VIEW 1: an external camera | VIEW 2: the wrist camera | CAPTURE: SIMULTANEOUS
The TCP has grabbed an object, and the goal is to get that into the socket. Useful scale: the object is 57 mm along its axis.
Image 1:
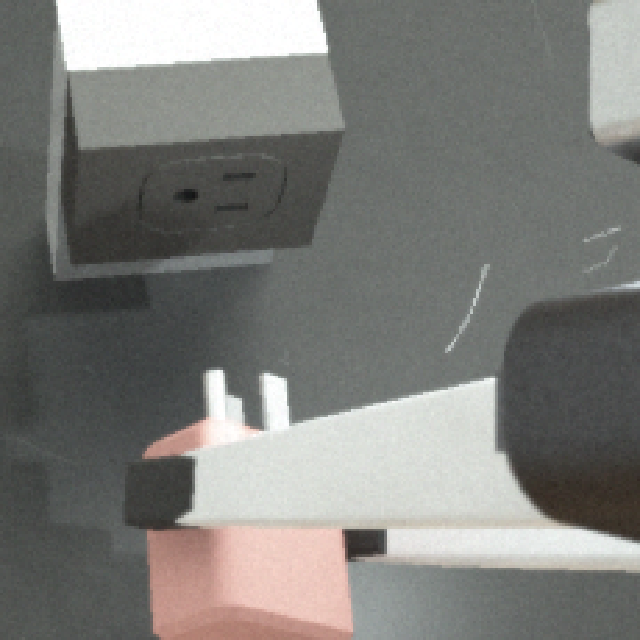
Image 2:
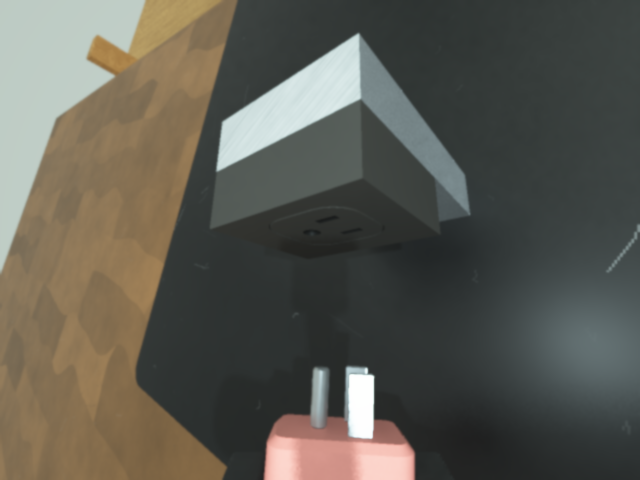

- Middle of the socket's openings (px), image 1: (211, 194)
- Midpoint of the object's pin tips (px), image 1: (233, 380)
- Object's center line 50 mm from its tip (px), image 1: (252, 610)
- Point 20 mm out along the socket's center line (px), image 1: (226, 273)
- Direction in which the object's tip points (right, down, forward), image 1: [-0.04, -0.89, 0.46]
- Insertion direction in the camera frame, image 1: [-0.12, -0.86, 0.49]
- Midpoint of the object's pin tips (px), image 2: (341, 368)
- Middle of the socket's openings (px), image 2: (326, 229)
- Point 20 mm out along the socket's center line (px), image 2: (325, 293)
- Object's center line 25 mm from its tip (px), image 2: (337, 464)
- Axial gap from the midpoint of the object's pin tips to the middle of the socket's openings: 40.9 mm
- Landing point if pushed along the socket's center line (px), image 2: (340, 236)
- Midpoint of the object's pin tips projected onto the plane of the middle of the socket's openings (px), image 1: (203, 216)
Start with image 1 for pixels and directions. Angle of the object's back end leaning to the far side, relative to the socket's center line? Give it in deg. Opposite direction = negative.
1.1
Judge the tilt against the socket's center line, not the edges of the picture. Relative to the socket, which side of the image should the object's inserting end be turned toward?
Left
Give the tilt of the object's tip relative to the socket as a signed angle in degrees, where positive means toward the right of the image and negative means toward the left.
+5.0°
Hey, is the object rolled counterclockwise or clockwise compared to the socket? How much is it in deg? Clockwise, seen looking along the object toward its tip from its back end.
Clockwise, 38.6°
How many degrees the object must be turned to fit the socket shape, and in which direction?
38.6° counterclockwise
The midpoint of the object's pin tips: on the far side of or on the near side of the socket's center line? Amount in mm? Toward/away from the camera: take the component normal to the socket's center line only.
Far side, 8.7 mm
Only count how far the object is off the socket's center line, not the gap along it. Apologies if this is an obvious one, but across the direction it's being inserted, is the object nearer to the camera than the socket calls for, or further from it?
further
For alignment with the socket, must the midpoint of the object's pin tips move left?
No
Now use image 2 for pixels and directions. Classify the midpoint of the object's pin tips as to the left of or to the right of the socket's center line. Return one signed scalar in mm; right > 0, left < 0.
4.6
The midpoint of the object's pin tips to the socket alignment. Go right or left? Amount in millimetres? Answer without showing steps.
Left, 4.6 mm
